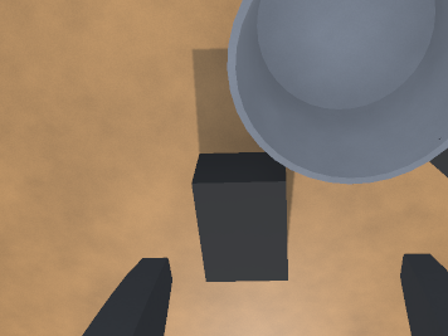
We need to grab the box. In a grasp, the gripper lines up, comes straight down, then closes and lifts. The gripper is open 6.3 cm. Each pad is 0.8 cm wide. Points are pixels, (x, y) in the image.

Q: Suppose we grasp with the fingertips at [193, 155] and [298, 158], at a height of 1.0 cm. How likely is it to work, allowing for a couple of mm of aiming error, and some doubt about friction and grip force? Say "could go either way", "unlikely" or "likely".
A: could go either way
